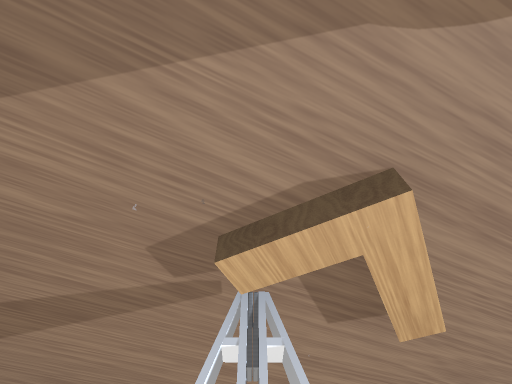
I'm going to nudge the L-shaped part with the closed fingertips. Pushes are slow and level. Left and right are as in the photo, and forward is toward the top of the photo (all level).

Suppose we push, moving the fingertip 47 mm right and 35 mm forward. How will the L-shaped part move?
It slides, and turns clockwise by about 20° (seen from above).
